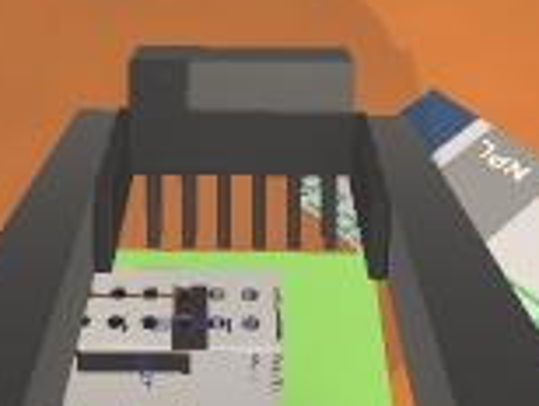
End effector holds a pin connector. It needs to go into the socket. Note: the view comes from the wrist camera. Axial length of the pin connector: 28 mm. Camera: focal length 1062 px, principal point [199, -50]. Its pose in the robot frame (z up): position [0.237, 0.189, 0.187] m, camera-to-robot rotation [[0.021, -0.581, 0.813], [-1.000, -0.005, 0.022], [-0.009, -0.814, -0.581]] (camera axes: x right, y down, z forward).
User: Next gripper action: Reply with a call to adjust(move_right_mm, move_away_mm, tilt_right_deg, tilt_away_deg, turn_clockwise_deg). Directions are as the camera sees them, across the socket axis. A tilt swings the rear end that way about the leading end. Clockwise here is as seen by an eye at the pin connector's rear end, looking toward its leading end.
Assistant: adjust(-11.2, -1.7, 0, -31, -1)
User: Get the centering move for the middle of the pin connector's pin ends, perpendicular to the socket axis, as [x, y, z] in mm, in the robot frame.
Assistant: [-1.9, 11.2, 0.0]
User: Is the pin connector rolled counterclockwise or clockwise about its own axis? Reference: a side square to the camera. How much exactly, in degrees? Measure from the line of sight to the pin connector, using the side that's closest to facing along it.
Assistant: 0°
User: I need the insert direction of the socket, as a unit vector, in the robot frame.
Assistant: [0.00, 0.00, -1.00]
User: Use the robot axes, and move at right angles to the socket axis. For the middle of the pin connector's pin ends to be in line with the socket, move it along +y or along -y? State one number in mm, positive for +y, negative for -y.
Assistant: 11.2
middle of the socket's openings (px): [166, 306]
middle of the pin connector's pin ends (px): [241, 241]
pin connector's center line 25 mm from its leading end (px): [241, 72]
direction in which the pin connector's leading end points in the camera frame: [0.00, 1.00, 0.08]
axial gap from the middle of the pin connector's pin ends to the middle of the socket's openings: 12.9 mm
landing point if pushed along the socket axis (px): [240, 296]
